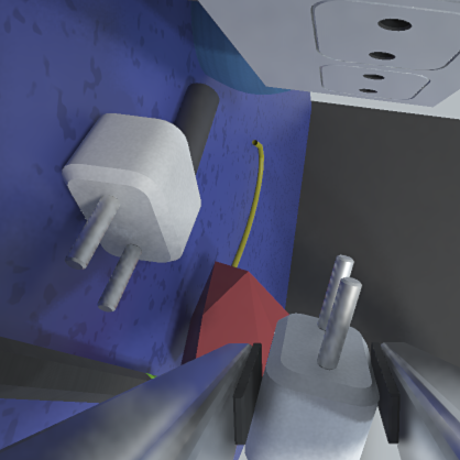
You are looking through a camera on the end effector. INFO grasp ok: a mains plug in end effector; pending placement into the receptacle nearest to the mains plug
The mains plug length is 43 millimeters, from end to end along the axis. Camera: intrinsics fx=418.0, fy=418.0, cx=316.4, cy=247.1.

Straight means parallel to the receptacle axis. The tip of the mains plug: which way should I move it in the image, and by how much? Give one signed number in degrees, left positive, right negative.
8°

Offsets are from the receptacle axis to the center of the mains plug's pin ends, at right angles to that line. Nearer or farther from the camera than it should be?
farther

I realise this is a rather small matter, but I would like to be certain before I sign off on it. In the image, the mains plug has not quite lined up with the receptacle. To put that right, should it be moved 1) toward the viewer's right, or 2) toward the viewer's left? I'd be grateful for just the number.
1

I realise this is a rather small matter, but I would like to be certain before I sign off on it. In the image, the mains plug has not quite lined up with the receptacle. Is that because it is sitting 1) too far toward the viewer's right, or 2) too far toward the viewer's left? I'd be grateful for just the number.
2

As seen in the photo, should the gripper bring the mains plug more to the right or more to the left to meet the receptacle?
It should bring it more to the right.
